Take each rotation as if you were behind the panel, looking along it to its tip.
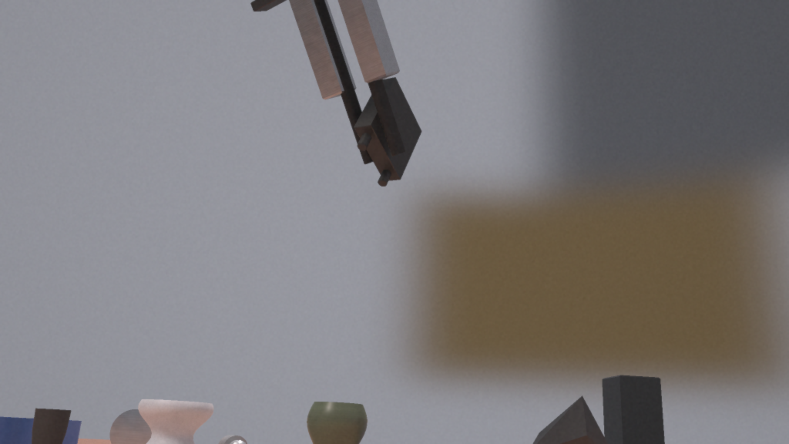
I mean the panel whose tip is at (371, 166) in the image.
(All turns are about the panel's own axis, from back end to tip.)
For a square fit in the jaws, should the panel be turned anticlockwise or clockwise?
Clockwise
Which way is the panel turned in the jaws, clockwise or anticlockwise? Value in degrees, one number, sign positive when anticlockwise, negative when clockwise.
9
